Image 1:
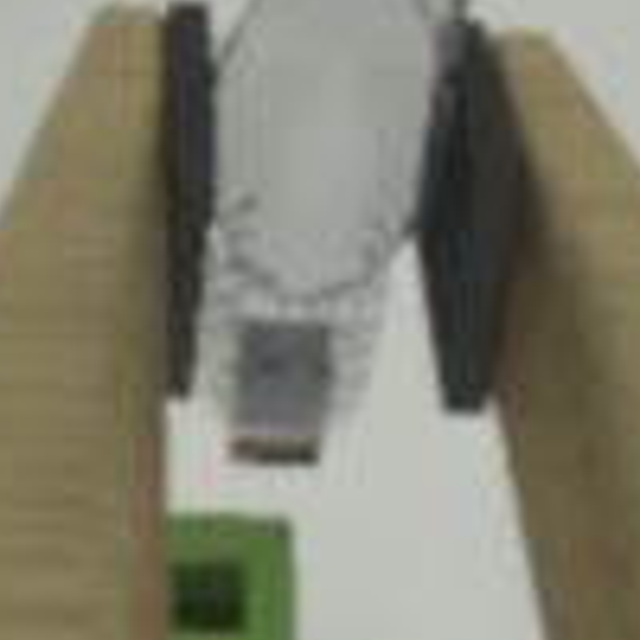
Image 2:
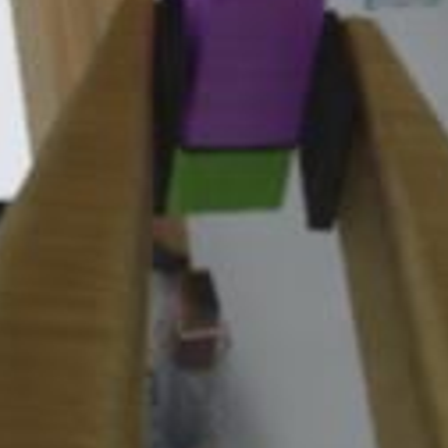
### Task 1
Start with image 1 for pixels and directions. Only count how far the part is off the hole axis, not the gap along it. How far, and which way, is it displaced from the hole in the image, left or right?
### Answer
2.6 mm right
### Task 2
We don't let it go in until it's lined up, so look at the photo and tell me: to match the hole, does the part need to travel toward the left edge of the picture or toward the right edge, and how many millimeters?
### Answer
Toward the left edge, 2.6 mm
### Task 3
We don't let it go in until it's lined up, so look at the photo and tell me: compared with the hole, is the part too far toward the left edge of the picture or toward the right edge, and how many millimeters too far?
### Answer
Toward the right edge, 2.6 mm
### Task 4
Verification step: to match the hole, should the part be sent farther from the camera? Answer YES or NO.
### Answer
NO
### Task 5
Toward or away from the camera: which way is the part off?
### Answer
Away from the camera
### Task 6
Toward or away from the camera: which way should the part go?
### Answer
Toward the camera
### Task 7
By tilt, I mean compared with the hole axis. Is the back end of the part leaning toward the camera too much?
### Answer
No
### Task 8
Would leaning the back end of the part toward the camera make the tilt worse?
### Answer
No
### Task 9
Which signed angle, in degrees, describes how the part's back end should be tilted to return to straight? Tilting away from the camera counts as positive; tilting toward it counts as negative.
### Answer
-3°
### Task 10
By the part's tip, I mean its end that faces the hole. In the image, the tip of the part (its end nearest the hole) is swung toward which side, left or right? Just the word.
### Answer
right
